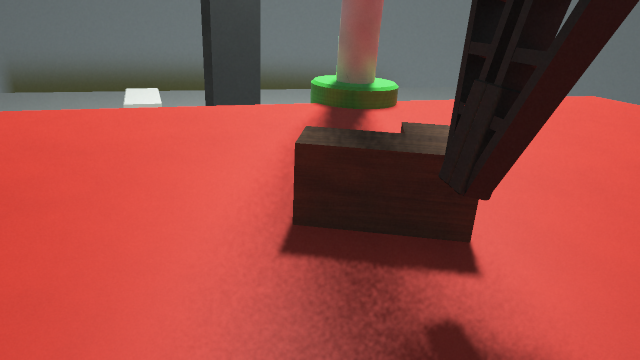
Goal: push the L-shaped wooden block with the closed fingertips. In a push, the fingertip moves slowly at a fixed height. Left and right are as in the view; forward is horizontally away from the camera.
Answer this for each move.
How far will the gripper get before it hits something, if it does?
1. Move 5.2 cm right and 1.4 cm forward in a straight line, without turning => All the way
